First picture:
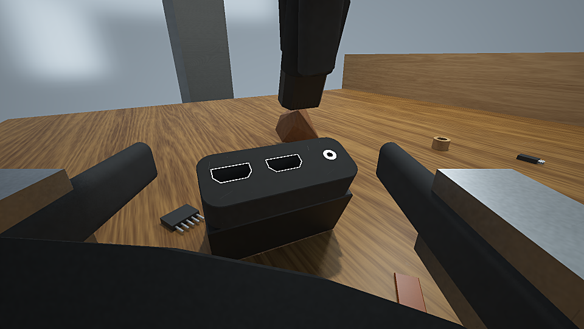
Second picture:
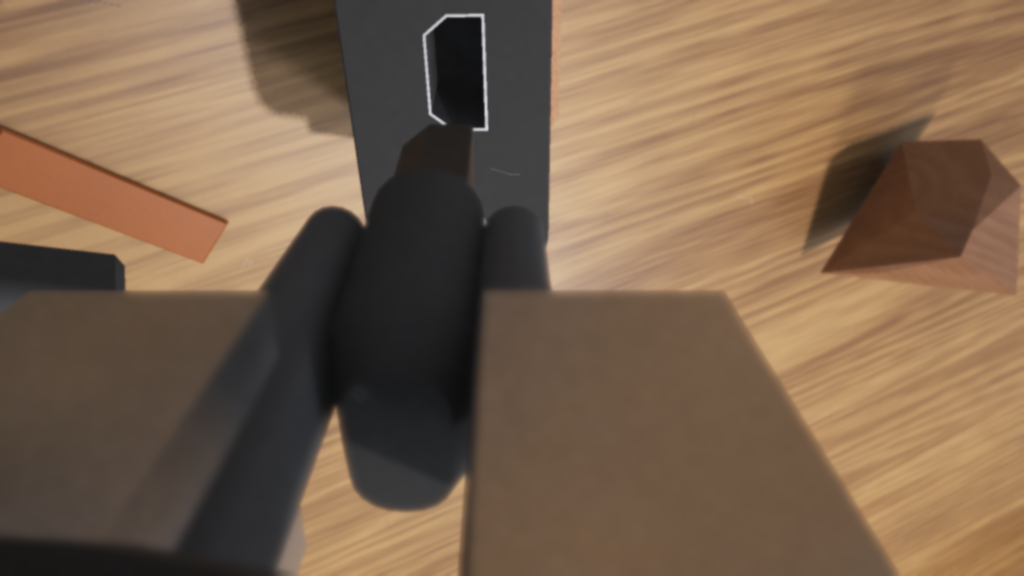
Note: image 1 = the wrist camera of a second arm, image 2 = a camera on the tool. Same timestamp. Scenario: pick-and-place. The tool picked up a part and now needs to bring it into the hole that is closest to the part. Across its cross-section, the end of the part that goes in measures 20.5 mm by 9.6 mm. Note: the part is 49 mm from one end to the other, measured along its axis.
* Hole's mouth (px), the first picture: [285, 163]
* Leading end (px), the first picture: [300, 103]
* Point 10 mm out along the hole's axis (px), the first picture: [287, 151]
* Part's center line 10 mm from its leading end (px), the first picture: [304, 84]
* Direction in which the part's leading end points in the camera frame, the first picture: [-0.12, 0.67, 0.73]
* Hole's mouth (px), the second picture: [456, 75]
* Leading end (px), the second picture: [440, 192]
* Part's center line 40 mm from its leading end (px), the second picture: [410, 378]
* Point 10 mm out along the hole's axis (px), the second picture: [453, 95]
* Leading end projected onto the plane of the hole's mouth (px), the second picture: [456, 86]
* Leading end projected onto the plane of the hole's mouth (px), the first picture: [288, 162]
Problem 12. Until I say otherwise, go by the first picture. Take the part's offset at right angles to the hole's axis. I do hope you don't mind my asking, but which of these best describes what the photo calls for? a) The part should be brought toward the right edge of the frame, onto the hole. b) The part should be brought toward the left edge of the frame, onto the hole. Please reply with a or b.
b
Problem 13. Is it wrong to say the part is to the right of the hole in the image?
No
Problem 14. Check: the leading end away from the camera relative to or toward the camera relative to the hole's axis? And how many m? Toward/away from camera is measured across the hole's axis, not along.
Away, 0.001 m
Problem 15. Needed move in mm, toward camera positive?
1 mm
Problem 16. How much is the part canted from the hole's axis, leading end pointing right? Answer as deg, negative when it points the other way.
2
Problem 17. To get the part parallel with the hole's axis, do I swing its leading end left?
Yes
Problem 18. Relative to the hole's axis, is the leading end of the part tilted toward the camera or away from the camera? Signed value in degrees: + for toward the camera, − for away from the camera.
-1
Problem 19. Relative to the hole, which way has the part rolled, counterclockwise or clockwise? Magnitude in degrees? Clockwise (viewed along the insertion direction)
Clockwise, 1 degree
